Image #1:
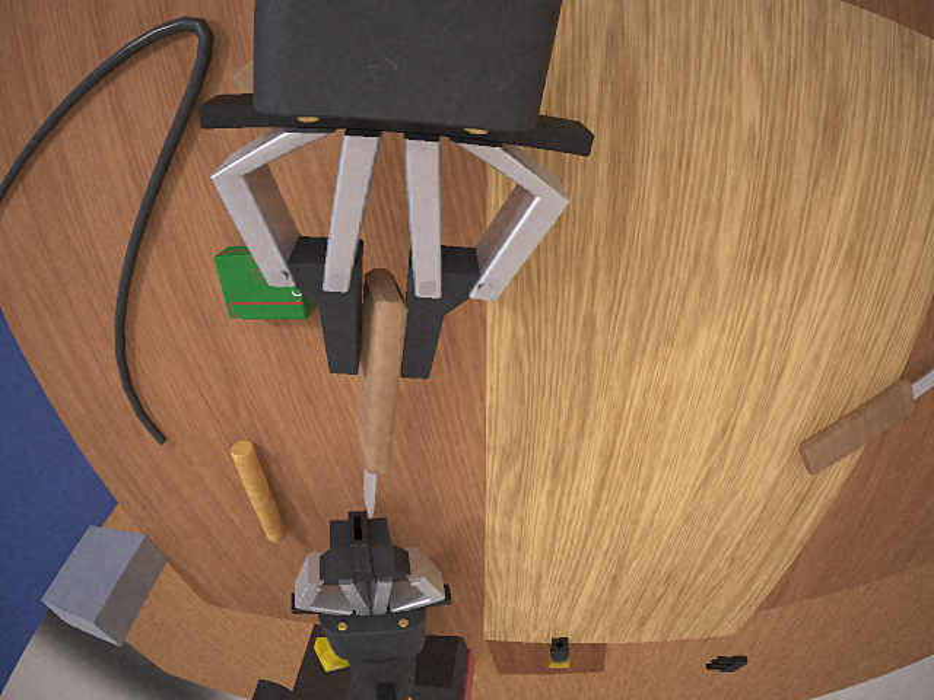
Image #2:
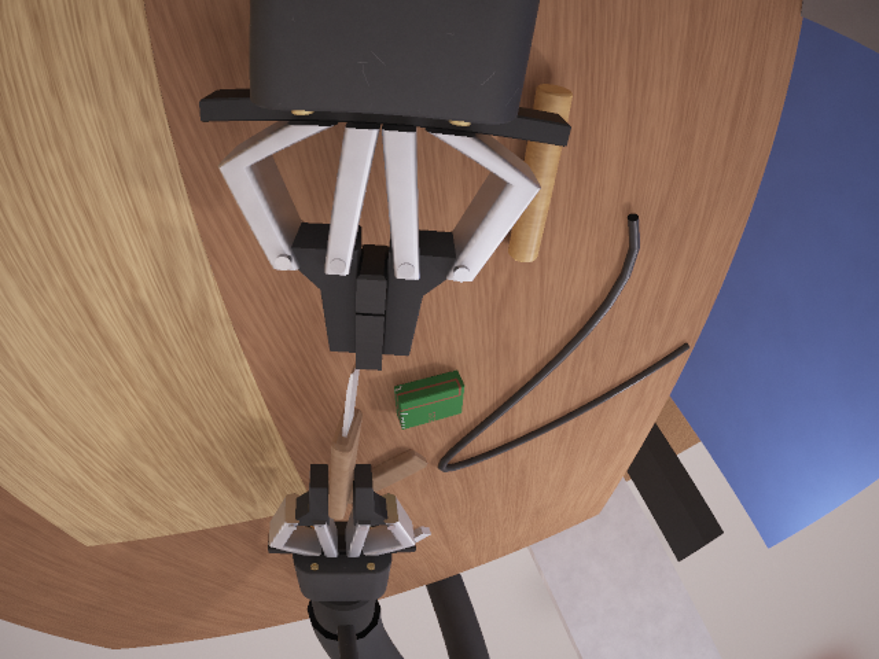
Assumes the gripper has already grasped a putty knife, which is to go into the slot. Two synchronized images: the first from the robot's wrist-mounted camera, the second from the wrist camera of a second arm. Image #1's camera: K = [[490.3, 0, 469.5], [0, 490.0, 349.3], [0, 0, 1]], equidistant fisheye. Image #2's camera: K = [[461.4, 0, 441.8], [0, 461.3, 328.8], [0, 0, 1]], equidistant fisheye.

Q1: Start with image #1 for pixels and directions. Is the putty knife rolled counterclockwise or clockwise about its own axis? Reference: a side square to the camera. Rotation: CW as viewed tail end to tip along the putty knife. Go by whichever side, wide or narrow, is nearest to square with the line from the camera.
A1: counterclockwise
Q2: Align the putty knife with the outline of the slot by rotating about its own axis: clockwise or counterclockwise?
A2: clockwise
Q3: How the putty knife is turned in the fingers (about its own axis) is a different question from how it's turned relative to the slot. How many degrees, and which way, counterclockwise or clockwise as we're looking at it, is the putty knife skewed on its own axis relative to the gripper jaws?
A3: 16 degrees counterclockwise
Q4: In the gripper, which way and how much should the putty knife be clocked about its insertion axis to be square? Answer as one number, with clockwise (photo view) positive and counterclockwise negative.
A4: 16°
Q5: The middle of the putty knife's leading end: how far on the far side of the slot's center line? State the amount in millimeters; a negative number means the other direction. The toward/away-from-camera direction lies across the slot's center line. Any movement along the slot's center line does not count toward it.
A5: 2.0
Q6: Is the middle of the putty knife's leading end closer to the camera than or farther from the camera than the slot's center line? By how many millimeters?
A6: 2.0 mm farther
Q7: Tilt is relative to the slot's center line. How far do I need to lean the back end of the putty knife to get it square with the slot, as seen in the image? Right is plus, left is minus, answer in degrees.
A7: -5°
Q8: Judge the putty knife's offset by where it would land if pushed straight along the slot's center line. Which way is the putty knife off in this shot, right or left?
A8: It's off to the right.
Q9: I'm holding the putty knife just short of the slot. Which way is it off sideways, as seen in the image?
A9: Right.
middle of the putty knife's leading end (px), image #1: [368, 509]
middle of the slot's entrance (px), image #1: [357, 527]
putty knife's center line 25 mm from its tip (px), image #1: [370, 472]
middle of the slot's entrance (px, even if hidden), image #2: [370, 351]
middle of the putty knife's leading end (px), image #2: [355, 365]
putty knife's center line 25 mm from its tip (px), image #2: [349, 408]
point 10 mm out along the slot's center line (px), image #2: [369, 371]
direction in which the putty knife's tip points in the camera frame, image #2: [0.22, -0.74, -0.64]
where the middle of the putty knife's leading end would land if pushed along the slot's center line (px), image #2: [355, 345]
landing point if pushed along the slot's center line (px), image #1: [369, 522]
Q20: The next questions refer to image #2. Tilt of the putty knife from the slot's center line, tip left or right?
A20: right
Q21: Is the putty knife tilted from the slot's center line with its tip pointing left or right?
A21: right
